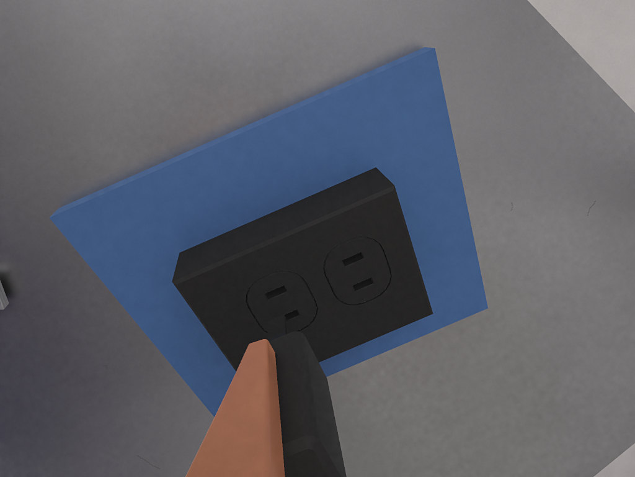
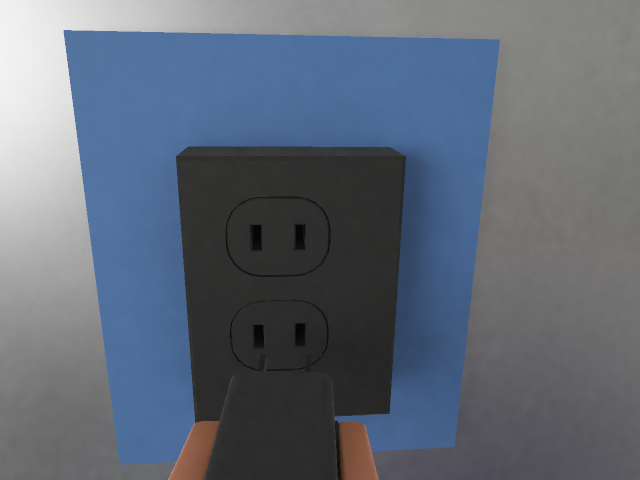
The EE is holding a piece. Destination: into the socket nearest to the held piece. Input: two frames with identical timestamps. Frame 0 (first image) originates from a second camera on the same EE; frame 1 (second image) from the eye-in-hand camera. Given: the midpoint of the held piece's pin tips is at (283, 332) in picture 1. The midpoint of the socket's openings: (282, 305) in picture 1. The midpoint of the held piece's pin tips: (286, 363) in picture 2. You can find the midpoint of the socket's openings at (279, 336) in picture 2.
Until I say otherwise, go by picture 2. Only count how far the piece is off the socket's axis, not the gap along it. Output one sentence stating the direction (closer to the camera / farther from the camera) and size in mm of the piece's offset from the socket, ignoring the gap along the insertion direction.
The piece is 1.7 mm farther from the camera.

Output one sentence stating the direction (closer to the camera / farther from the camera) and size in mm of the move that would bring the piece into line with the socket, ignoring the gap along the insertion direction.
Move it 1.7 mm closer to the camera.

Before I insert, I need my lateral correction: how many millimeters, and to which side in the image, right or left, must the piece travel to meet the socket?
1.6 mm, left

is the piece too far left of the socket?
no

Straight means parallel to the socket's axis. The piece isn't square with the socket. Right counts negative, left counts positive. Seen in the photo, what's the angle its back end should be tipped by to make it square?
-5°

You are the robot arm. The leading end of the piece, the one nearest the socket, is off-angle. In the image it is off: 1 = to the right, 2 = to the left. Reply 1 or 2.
1

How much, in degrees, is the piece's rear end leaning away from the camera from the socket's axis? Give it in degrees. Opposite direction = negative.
+2

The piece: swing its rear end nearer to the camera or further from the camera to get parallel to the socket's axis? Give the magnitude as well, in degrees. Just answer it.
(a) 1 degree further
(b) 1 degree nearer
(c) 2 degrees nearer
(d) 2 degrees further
c
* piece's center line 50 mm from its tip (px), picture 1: (292, 457)
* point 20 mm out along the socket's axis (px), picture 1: (288, 340)
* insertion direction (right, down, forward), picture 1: [-0.18, -0.45, 0.87]
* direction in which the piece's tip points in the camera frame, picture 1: [-0.12, -0.40, 0.91]
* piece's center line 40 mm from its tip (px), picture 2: (275, 470)
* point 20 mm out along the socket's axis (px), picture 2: (280, 371)
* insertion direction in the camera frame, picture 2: [-0.09, -0.30, 0.95]
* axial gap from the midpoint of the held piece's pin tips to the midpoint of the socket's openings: 13.0 mm
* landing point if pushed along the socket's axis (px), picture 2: (285, 340)
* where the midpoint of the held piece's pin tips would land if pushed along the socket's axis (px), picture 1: (280, 309)

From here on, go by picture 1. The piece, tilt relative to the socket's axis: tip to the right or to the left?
right

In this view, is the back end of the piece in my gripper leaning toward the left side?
Yes
